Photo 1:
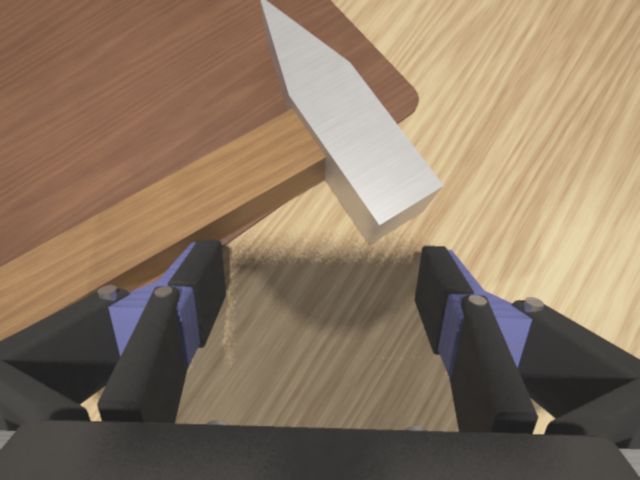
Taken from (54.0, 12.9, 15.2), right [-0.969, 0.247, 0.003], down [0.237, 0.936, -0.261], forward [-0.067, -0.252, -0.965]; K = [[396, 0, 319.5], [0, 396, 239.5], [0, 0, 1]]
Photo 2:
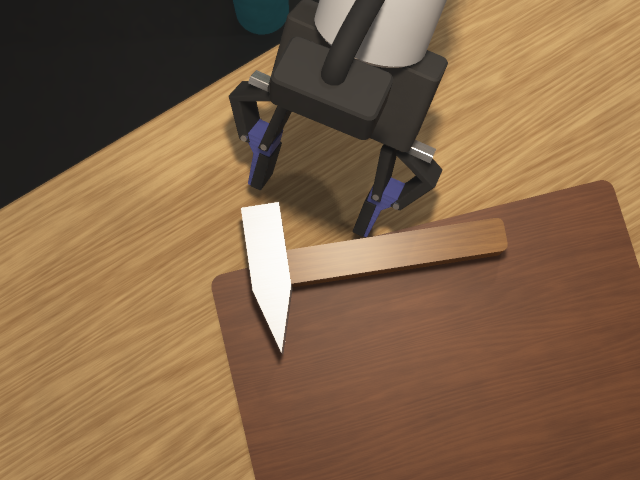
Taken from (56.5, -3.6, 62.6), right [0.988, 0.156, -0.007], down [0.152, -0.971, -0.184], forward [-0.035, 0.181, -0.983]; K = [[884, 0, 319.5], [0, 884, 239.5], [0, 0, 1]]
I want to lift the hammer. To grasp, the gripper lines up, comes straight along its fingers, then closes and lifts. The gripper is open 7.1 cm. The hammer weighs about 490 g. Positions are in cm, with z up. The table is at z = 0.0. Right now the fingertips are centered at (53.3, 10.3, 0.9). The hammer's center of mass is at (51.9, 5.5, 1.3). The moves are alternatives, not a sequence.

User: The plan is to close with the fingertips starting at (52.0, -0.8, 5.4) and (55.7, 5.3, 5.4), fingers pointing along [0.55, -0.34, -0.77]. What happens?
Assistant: The fingers miss it, and close on air.

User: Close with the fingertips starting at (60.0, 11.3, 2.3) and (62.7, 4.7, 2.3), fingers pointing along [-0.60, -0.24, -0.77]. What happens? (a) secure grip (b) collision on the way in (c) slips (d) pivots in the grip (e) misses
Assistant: d

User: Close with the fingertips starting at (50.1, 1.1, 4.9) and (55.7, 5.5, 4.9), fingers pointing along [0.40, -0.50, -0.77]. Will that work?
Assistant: No

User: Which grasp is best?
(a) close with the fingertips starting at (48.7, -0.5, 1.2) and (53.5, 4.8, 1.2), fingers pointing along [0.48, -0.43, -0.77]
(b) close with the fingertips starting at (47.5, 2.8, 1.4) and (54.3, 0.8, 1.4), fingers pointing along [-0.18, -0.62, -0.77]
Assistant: (b)

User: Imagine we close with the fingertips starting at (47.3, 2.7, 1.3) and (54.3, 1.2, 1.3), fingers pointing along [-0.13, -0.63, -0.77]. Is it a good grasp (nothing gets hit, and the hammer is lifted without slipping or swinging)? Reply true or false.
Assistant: true
